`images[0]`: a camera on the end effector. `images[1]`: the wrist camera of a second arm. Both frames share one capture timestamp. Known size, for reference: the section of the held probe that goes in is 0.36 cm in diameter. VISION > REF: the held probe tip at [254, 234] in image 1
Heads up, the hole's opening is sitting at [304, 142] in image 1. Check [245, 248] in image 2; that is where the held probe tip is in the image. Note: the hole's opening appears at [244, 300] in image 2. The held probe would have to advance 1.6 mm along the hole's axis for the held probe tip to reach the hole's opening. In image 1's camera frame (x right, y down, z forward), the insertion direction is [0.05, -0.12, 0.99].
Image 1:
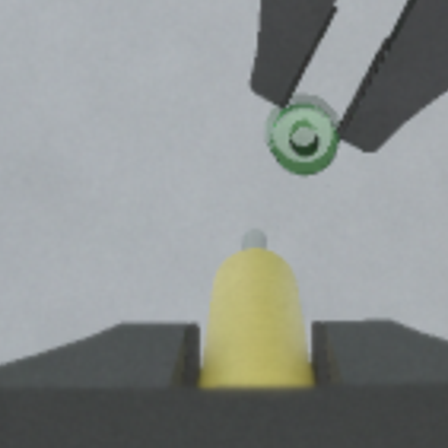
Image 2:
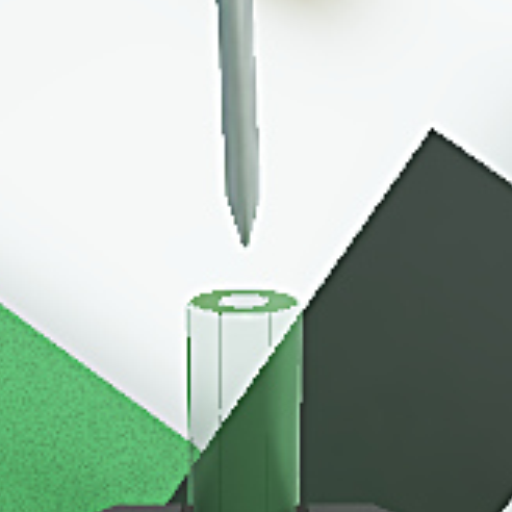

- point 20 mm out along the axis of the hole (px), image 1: [306, 151]
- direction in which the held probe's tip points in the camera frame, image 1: [0.02, -0.15, 0.99]
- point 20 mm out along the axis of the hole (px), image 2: [243, 77]
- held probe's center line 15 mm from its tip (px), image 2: [239, 101]
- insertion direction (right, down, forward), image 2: [0.00, 0.95, 0.30]
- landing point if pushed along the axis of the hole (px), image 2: [245, 263]
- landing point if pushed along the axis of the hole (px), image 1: [254, 233]
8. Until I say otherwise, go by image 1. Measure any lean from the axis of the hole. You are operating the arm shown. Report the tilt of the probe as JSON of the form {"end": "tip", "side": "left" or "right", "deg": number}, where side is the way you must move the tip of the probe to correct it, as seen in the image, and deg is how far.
{"end": "tip", "side": "right", "deg": 2}
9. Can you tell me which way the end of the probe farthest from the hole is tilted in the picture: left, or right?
Right
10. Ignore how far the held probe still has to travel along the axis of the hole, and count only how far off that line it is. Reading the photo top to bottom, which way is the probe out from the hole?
Toward the bottom
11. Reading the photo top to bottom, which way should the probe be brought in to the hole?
Toward the top
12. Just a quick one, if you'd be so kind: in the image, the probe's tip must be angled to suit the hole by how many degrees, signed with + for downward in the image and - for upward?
+2°
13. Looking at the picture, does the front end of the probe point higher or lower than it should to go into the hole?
higher
